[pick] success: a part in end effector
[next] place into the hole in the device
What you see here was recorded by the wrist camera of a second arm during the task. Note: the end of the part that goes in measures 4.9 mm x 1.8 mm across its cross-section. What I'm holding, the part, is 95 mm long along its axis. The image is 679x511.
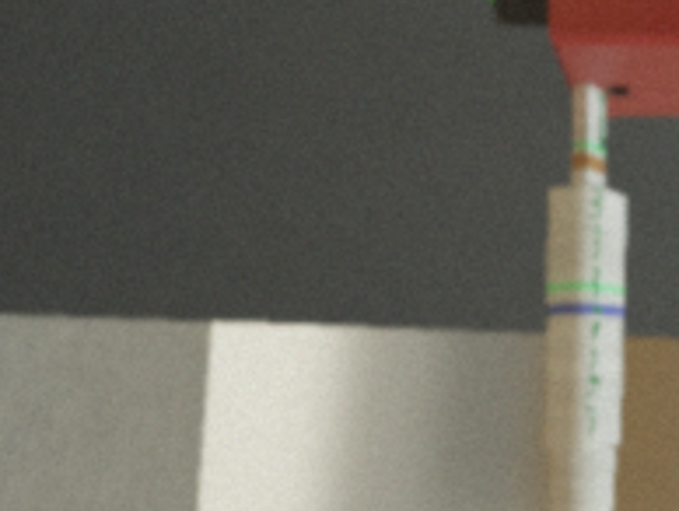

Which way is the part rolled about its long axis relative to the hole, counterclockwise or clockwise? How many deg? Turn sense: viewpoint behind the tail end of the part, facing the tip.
Unclear from this view: probably between 5° counterclockwise and 46° counterclockwise. I'd look again from closer, or from another side.

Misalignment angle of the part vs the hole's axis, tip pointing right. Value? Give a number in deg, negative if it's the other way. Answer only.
1

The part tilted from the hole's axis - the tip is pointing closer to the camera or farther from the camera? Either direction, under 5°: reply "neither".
neither

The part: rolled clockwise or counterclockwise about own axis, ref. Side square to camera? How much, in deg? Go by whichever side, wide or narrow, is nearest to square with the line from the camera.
Unclear from this view: probably between 8° clockwise and 33° counterclockwise. A closer look or another angle would help.

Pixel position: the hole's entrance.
(618, 91)

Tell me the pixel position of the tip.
(590, 89)

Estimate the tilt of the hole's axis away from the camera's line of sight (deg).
77

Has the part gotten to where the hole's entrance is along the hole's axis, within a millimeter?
Yes

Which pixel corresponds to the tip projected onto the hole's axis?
(618, 93)

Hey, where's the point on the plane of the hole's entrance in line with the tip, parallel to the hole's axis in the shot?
(590, 87)

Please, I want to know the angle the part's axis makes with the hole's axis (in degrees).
3
